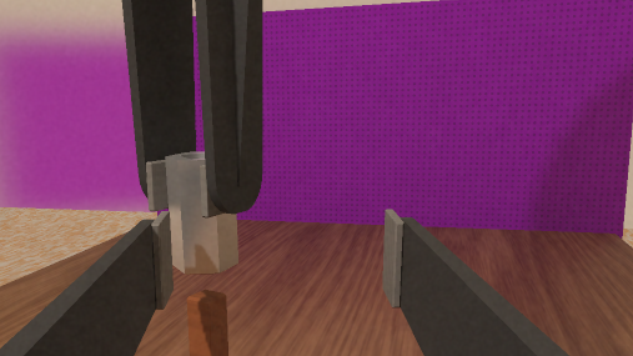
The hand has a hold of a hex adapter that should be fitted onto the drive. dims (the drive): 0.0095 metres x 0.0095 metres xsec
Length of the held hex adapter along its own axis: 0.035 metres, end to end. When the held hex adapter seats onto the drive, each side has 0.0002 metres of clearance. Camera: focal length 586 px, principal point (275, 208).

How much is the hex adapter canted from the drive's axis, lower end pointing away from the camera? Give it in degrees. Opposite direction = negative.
3
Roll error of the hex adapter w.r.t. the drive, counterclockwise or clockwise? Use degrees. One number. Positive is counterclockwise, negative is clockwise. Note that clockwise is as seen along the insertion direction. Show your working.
Across its lower end, its midline runs from (178, 270) to (231, 259)
Matched to the drive, that would run from (186, 273) to (223, 256)
So it's rolled about 27° clockwise
=> -27
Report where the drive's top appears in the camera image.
(206, 294)
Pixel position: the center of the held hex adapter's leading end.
(205, 264)
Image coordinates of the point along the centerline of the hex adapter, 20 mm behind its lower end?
(202, 204)
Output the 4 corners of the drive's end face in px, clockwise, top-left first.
(189, 296), (204, 289), (223, 293), (208, 300)
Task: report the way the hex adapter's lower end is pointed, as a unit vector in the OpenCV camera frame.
[0.03, 0.97, 0.23]
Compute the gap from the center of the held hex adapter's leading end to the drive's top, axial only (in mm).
10.0 mm
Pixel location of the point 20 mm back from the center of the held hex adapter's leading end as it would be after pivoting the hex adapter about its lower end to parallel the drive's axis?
(202, 203)
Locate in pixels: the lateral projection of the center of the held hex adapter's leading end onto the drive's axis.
(205, 264)
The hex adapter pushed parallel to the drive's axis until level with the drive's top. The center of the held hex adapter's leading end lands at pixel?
(206, 294)
